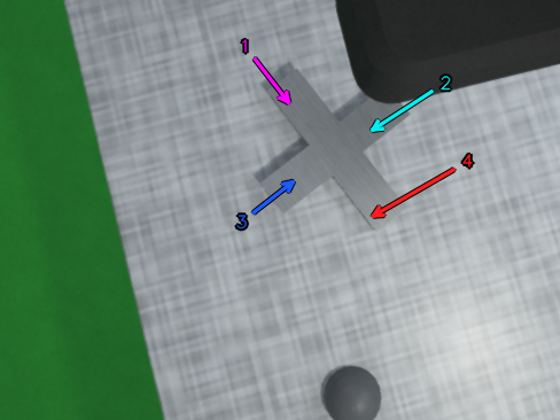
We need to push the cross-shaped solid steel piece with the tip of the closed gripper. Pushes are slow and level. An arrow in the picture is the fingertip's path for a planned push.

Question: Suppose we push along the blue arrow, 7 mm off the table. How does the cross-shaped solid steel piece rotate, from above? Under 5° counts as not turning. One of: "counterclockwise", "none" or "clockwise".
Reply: none
